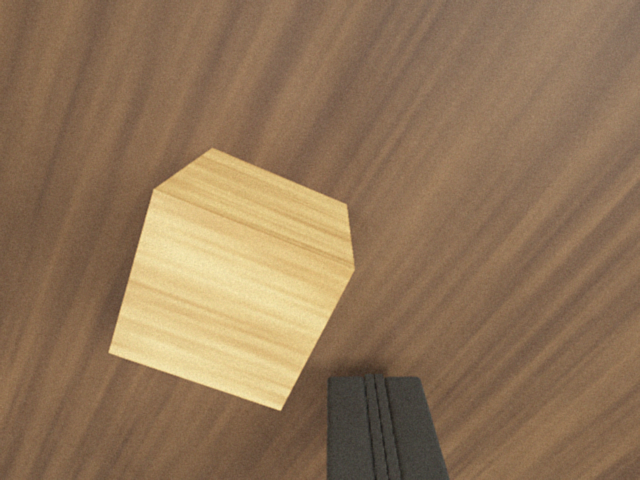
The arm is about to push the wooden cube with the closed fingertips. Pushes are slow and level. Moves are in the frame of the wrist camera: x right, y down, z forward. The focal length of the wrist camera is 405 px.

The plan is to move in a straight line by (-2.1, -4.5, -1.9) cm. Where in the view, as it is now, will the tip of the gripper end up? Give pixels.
(278, 221)

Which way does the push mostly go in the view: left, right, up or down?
up

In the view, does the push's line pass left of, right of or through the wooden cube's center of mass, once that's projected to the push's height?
Right of it

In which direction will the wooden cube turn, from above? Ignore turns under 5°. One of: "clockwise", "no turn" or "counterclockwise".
counterclockwise
